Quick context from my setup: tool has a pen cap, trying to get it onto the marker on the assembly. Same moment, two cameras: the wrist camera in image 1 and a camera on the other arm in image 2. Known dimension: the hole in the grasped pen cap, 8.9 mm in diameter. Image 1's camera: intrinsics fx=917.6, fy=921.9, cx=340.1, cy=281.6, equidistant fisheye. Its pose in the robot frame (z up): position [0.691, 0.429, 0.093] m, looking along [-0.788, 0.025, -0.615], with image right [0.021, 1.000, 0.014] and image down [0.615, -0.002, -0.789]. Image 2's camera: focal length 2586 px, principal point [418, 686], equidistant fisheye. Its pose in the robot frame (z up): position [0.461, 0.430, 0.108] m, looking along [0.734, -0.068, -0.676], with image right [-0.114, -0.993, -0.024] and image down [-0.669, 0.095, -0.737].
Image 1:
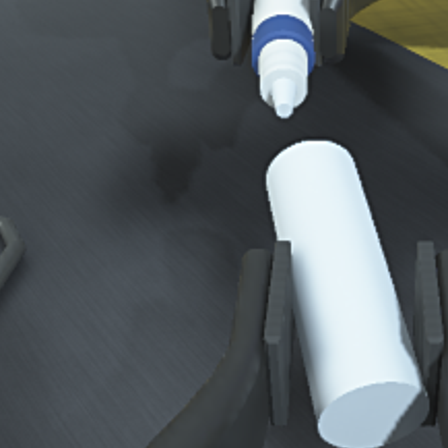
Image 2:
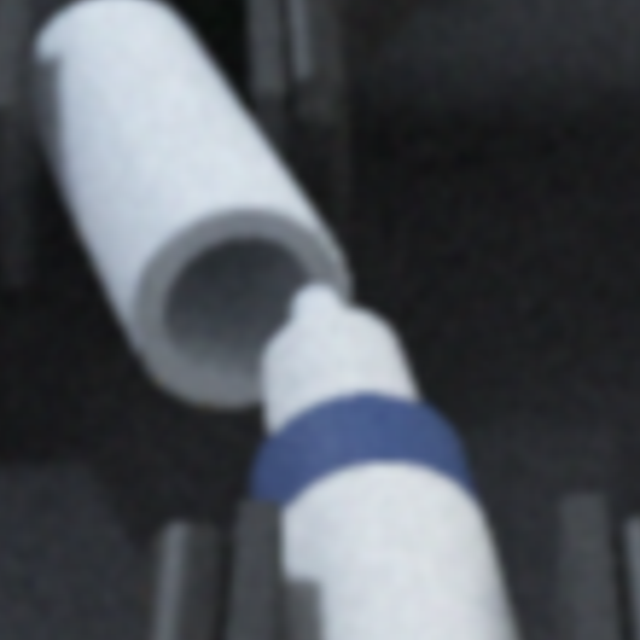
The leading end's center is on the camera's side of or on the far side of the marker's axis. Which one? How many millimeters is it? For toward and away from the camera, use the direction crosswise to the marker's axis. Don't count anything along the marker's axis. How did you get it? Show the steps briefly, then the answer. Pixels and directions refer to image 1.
Image 1: leading end at [310, 175], marker at [284, 110]
Image 2: leading end at [240, 308], marker at [316, 305]
Let g be the gap along the axis, d the offset away from image 1's camera, and s the offset to the right in image 1
s ≈ 3.3 mm
In image 1 it looks 9.0 mm out along the axis: 0.5 g + 0.86 d - 0.02 s = 9.0
In image 2 it looks 0.9 mm out along the axis: 0.52 g - 0.84 d + 0.15 s = 0.9
Solving: g = 9.2 mm, d = 5.2 mm
=> 5.2 mm to the far side
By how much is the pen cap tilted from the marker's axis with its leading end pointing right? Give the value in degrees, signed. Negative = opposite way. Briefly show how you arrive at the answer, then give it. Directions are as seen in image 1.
Leading end at [310, 175]
30 mm back along its center line: [354, 341]
If it were straight, that would be at [320, 324]
The difference has a component of 34.1 px right
At about 8.68 px/mm, that's 34.1 / 8.68 = 3.9 mm
Its back end leans asin(3.9 / 30) = 7° that way, so its leading end points left
=> -7
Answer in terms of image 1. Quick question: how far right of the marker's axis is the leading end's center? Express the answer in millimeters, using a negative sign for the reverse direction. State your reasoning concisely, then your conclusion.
Leading end at [310, 175], marker at [284, 110]
Gap along the axis ≈ 9.1 mm
Pushed straight on, it lands at [308, 140]
Its miss has a component of 22.8 px right
Scale that way ≈ 6.88 px/mm
Offset = 22.8 / 6.88 = 3.3 mm
=> +3.3
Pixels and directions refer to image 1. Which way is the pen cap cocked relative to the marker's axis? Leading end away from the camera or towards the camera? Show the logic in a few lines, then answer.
Leading end at [310, 175]
30 mm back along its center line: [354, 341]
If it were straight, that would be at [320, 324]
The difference has a component of 20.9 px away from the camera
At about 6.25 px/mm, that's 20.9 / 6.25 = 3.3 mm
Its back end leans asin(3.3 / 30) = 6° that way, so its leading end points towards the camera
=> towards
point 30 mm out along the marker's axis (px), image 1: [287, 240]
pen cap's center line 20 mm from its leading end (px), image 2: [170, 184]
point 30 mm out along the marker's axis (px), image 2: [258, 63]
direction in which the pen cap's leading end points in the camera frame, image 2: [0.28, 0.52, -0.81]
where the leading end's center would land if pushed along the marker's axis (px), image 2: [257, 395]
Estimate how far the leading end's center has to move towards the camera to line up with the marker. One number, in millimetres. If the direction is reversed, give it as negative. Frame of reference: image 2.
+4.7
